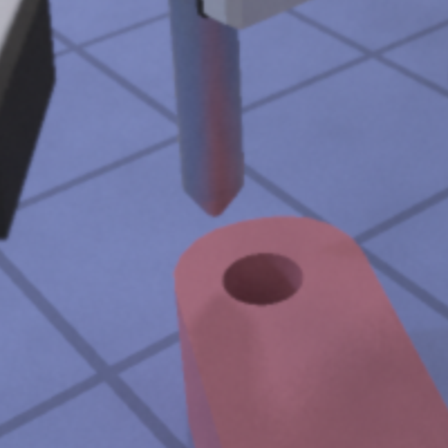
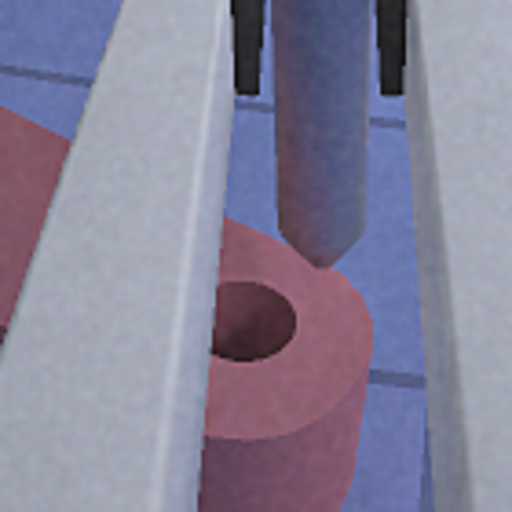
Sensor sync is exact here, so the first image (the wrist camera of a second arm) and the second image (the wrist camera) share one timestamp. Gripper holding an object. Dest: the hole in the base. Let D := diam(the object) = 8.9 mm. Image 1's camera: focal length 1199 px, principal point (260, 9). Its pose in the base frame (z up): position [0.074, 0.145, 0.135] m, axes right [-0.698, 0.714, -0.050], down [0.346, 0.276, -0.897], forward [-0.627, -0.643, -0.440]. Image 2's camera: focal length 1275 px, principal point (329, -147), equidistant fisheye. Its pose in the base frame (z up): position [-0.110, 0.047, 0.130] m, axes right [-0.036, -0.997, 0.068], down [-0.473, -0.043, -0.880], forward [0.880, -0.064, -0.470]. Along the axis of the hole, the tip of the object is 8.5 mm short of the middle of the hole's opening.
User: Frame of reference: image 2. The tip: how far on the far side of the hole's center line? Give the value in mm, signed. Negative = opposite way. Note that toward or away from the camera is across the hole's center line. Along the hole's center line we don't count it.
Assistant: 1.5

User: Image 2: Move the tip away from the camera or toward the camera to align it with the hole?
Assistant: toward

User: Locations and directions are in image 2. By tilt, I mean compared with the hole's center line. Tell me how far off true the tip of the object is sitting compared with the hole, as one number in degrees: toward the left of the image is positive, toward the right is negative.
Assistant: -4°

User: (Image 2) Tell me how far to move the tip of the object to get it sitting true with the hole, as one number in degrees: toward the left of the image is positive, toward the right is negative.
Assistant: 4°

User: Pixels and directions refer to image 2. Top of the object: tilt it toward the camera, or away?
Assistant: Toward

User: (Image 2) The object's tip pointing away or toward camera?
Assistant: toward

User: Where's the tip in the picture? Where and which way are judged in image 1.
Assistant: (214, 211)

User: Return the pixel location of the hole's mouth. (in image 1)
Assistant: (262, 278)

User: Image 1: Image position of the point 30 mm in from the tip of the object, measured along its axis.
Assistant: (204, 31)

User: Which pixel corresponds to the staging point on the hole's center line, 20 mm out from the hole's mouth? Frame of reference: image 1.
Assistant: (255, 160)

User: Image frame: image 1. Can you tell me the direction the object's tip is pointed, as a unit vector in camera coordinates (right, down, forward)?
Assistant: [0.02, 0.86, 0.50]

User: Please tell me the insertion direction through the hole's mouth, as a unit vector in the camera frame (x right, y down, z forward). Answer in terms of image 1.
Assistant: [0.05, 0.90, 0.44]

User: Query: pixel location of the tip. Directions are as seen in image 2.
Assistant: (322, 260)

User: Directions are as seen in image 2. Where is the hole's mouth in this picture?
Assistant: (242, 320)

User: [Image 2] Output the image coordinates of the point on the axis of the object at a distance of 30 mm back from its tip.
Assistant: (321, 19)

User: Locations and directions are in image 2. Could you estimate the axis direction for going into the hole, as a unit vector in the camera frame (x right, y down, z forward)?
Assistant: [-0.07, 0.88, 0.47]

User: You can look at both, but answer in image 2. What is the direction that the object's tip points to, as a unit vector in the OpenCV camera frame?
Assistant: [0.00, 0.90, 0.44]

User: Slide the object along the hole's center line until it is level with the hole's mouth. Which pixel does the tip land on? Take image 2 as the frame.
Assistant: (317, 314)

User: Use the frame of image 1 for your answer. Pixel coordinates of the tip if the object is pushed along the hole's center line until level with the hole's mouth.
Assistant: (218, 259)
